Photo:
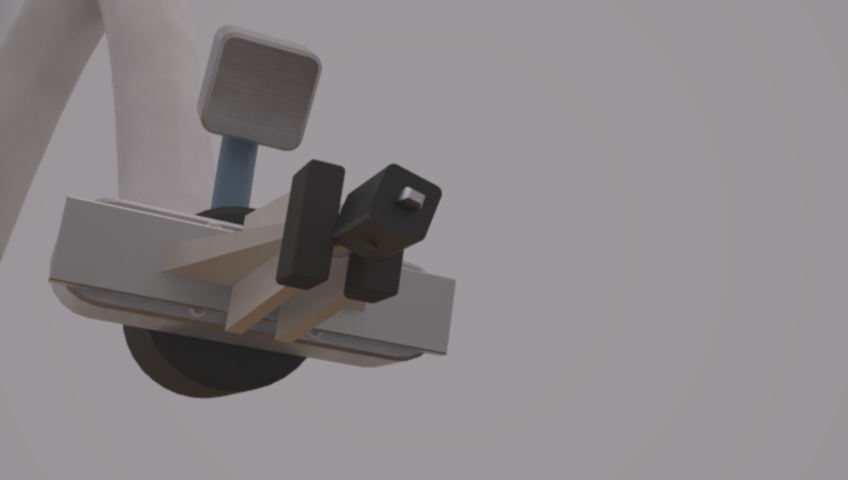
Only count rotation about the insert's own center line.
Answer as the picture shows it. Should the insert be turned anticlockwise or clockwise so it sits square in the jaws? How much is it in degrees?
Anticlockwise, 14.3 degrees

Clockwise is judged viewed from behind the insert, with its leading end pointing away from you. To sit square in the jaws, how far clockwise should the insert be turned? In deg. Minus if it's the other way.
+14.3

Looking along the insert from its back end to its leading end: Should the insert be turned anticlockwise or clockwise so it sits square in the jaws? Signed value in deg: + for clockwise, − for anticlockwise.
+14.3
